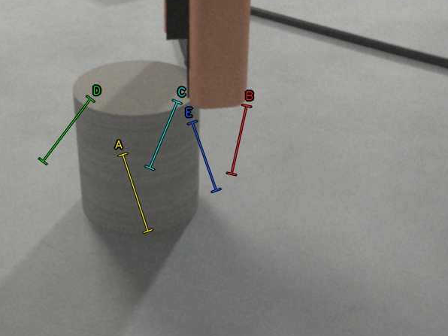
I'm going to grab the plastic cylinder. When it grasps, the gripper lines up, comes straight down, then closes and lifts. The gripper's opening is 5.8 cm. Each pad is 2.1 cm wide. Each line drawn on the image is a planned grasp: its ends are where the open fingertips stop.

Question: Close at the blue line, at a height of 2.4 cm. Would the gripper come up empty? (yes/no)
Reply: yes
